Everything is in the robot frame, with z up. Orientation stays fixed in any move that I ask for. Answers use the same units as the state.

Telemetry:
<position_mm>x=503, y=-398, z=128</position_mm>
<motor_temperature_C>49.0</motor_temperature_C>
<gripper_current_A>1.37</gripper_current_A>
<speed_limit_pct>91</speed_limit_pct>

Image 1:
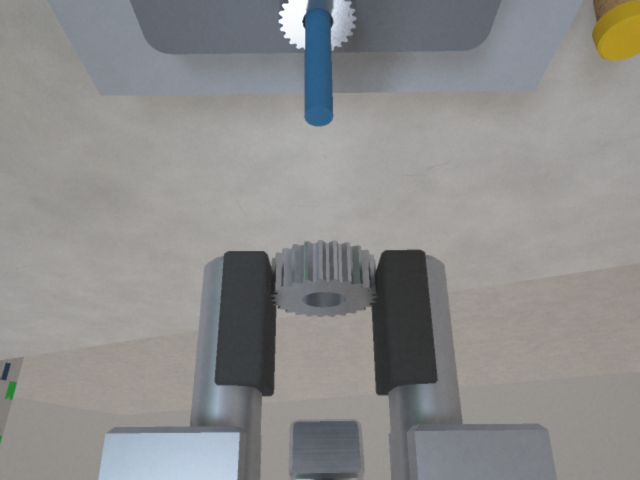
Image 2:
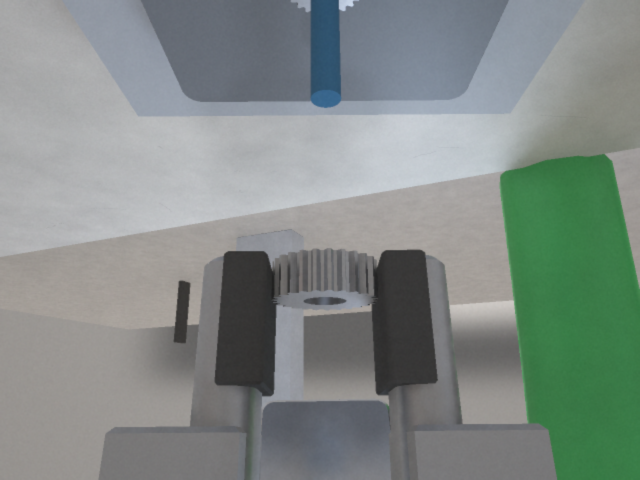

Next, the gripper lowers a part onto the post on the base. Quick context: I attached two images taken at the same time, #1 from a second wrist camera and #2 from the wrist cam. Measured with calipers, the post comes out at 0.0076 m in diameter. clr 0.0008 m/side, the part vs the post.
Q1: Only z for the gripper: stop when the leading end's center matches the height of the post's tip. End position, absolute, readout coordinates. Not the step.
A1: x=503, y=-398, z=86
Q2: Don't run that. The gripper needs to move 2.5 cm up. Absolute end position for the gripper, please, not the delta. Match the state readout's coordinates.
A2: x=503, y=-398, z=153
